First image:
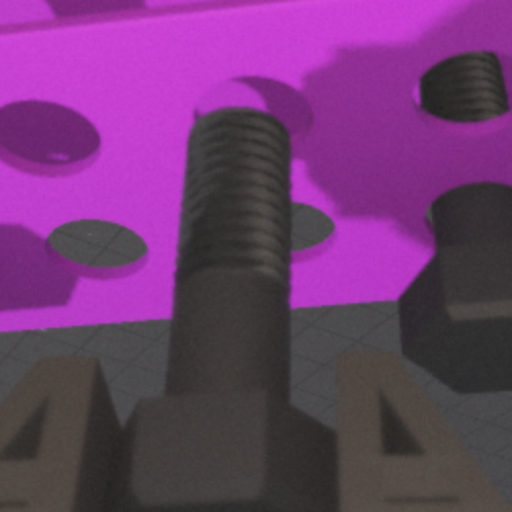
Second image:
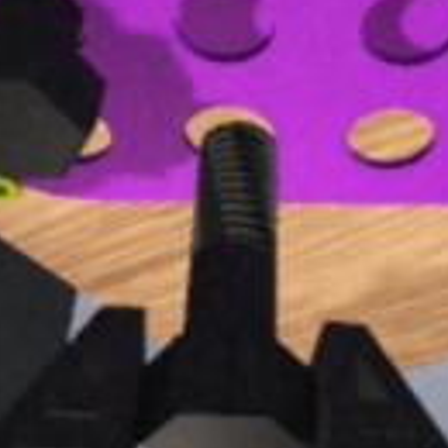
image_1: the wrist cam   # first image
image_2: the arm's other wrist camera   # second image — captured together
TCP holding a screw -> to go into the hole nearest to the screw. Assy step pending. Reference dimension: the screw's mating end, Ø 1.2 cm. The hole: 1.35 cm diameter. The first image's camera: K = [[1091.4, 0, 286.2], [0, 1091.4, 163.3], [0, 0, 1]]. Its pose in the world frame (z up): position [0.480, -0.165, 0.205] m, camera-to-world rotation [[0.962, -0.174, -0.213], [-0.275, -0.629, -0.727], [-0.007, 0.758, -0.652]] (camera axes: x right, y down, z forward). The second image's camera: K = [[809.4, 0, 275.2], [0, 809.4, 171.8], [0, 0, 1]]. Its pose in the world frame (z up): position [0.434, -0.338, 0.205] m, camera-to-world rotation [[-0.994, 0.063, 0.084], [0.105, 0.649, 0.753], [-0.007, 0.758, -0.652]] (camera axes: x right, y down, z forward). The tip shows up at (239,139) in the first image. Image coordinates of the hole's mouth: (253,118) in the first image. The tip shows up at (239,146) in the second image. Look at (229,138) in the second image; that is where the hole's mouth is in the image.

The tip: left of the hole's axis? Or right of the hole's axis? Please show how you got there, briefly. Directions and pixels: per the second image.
Tip at (239,146), hole at (229,138)
Gap along the axis ≈ 2.3 mm
Pushed straight in, it lands at (239,135)
Its miss has a component of 10.5 px right
Scale that way ≈ 6.62 px/mm
Offset = 10.5 / 6.62 = 1.6 mm
So: Right
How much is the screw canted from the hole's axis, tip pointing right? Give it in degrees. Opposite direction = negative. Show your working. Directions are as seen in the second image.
Tip at (239,146)
30 mm back along its center line: (230,323)
If it were straight, that would be at (230,323)
The difference has a component of 0.0 px left
At about 8.02 px/mm, that's 0.0 / 8.02 = 0.0 mm
Its tail end leans asin(0.0 / 30) = 0° that way
So: 0
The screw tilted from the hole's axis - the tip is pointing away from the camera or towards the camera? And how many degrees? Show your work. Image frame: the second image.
Tip at (239,146)
30 mm back along its center line: (230,323)
If it were straight, that would be at (230,323)
The difference has a component of 0.0 px towards the camera
At about 4.08 px/mm, that's 0.0 / 4.08 = 0.0 mm
Its tail end leans asin(0.0 / 30) = 0° that way
So: 0°
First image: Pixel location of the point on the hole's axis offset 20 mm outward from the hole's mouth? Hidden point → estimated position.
(247,263)
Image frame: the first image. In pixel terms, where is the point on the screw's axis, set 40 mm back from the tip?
(223,478)
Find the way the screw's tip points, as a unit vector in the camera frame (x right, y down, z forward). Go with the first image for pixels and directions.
[0.01, -0.76, 0.65]
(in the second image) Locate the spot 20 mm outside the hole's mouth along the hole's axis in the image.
(222,246)
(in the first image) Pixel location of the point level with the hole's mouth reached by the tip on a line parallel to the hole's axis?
(240,124)
